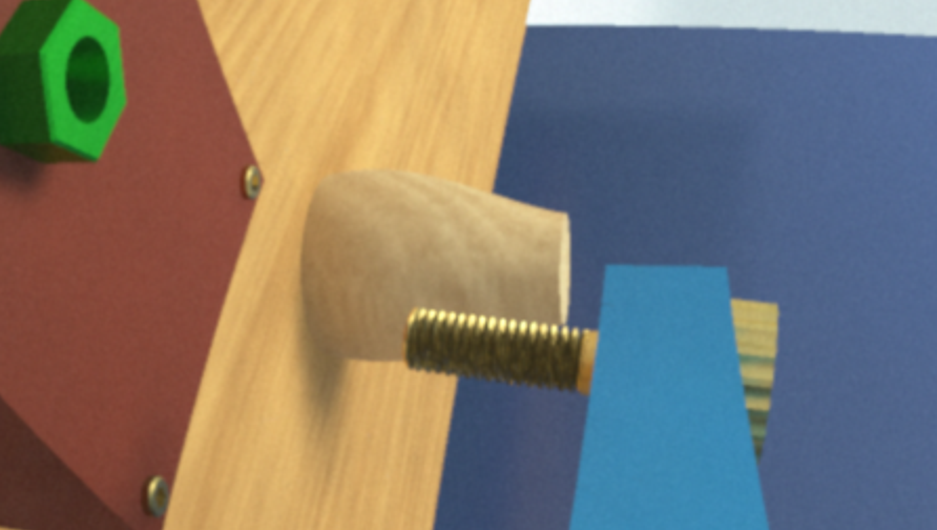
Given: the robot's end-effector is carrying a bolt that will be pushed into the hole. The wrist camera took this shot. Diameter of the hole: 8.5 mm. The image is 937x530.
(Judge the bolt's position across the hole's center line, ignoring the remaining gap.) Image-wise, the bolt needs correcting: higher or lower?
Higher
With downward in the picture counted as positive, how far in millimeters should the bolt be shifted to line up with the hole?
-27 mm
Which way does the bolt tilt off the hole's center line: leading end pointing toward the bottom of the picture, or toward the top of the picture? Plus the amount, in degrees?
up, 5.6 degrees
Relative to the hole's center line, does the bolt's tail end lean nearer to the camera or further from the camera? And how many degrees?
nearer, 5.0 degrees
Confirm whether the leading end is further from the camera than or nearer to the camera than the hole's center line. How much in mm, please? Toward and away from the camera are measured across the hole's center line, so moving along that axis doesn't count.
further, 34 mm
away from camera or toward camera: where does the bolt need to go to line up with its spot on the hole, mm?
toward camera, 34 mm
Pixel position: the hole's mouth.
(88, 79)
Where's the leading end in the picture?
(412, 338)
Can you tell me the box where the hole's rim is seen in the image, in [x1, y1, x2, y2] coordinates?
[65, 35, 110, 123]
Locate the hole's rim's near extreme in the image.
(65, 73)
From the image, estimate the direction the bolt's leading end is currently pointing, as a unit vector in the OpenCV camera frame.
[-0.99, -0.11, 0.07]
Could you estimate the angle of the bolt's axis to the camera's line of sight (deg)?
72.3 degrees
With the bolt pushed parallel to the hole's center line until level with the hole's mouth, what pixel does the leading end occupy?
(223, 330)
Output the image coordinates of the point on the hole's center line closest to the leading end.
(328, 71)
